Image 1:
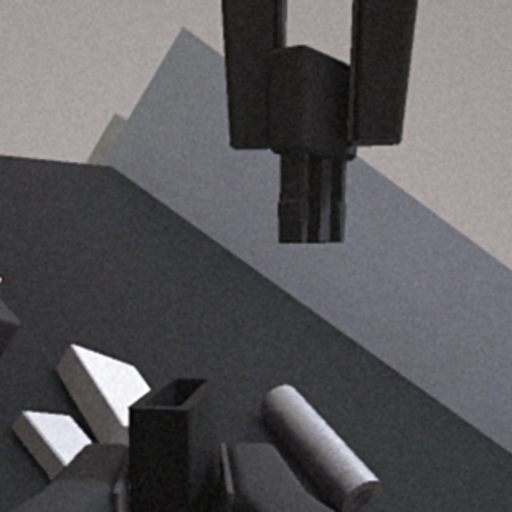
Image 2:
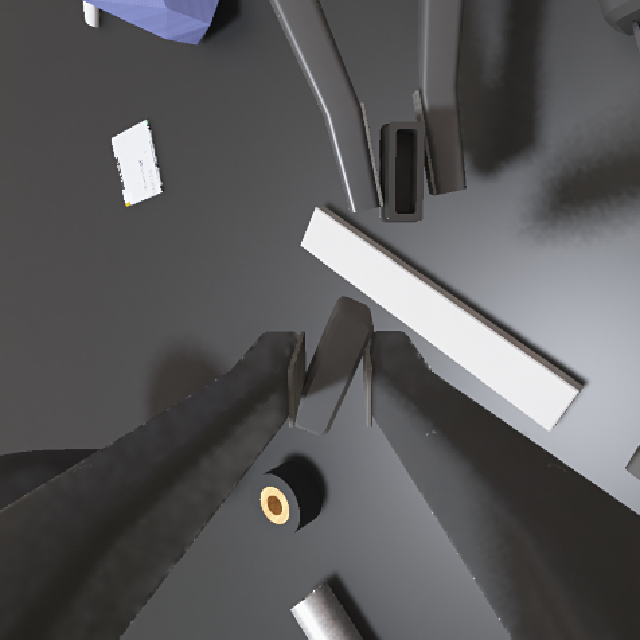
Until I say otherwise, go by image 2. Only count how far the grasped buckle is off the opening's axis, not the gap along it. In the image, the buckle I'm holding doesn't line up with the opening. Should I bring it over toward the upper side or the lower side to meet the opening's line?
upper
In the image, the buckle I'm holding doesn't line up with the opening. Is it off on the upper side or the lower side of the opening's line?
lower
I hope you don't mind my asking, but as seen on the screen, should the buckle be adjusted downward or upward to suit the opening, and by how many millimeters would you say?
Upward, 42 mm
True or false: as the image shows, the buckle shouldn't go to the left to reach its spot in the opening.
True
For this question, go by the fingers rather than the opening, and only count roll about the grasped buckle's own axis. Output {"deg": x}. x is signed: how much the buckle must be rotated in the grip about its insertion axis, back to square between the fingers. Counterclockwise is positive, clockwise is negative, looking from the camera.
{"deg": 23}
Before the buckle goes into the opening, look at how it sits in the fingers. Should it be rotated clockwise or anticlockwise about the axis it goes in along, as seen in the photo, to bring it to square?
It should be rotated anticlockwise.
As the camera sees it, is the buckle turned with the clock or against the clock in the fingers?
with
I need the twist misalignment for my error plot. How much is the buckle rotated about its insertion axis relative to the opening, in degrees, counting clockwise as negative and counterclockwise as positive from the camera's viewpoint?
-23°
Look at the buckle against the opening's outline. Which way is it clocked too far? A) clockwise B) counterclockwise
A
